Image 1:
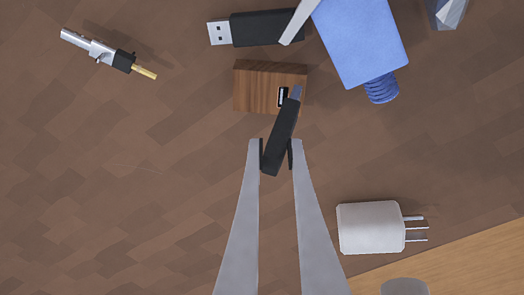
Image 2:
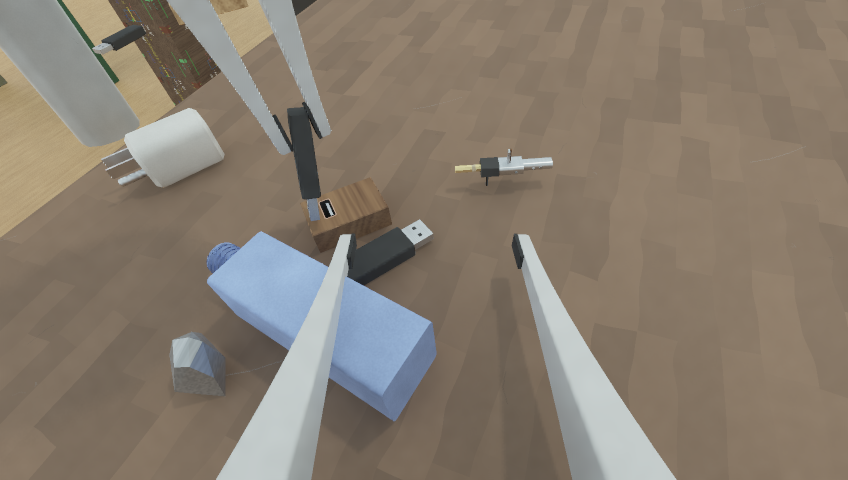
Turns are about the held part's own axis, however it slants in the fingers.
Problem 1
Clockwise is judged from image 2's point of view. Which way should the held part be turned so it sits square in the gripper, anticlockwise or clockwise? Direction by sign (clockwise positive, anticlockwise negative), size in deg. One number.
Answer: -4
